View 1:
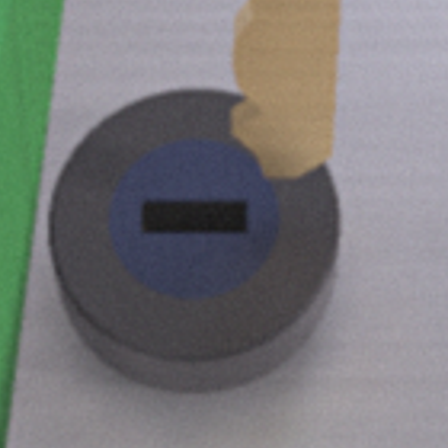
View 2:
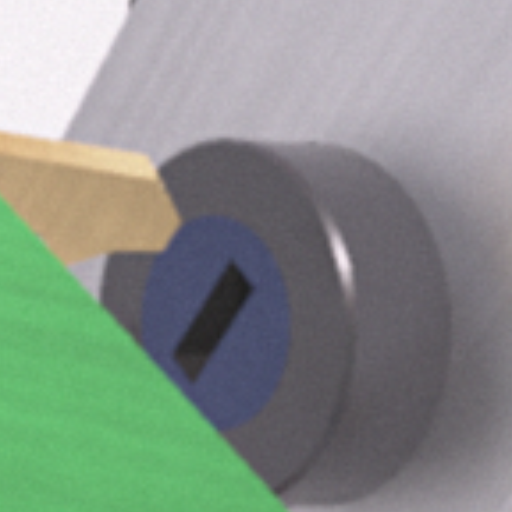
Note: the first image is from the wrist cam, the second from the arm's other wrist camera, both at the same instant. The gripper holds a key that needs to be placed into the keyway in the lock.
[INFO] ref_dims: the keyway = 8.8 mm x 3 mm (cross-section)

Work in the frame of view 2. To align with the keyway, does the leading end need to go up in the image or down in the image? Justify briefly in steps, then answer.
Leading end at (165, 223), keyway at (212, 322)
Gap along the axis ≈ 6.8 mm
Pushed straight in, it lands at (251, 226)
Its miss has a component of 96.9 px up in the image
Scale that way ≈ 15.27 px/mm
Offset = 96.9 / 15.27 = 6.3 mm
Final answer: down
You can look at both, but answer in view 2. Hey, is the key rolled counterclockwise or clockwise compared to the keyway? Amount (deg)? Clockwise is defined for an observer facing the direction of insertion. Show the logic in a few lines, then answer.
Across its leading end, its midline runs from (156, 238) to (174, 209)
Matched to the keyway, that would run from (156, 238) to (174, 208)
So it's rolled about 2° clockwise
Final answer: clockwise, 2°
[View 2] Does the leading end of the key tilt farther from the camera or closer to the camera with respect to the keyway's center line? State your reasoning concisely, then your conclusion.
Leading end at (165, 223)
10 mm back along its center line: (22, 200)
If it were straight, that would be at (33, 219)
The difference has a component of 13.1 px farther from the camera
At about 9.79 px/mm, that's 13.1 / 9.79 = 1.3 mm
Its rear end leans asin(1.3 / 10) = 7° that way, so its leading end points closer to the camera
Final answer: closer
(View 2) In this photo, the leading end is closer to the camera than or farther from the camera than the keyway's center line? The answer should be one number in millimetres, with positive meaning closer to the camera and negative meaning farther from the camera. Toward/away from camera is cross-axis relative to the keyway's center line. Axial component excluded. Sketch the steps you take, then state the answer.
View 2: leading end at (165, 223), keyway at (212, 322)
View 1: leading end at (280, 165), keyway at (194, 217)
Let g be the gap along the axis, d the offset away from view 2's camera, and s the offset downward in view 2
s ≈ -6.3 mm
In view 2 it looks 2.7 mm out along the axis: 0.76 g + 0.65 d + 0.02 s = 2.7
In view 1 it looks 7.2 mm across the axis (right is positive): -0.6 d - 0.8 s = 7.2
Solving: g = 6.8 mm, d = -3.6 mm
Final answer: +3.6
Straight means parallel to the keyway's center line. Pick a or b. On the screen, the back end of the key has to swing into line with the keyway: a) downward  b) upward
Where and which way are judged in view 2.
a
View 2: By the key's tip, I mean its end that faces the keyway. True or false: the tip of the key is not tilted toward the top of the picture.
True
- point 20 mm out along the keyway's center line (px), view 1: (186, 109)
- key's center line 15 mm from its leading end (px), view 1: (283, 48)
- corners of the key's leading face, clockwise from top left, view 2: (168, 197), (180, 221), (162, 250), (150, 225)
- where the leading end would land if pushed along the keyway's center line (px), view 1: (279, 200)
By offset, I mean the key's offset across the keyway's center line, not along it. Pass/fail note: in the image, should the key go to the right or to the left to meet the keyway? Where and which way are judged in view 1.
To the left
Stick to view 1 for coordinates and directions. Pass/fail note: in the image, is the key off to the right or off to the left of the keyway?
Off to the right
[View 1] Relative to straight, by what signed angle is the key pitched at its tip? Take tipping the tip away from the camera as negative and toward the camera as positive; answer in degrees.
+11°
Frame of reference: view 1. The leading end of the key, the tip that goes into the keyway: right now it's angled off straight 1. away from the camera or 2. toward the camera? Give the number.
2
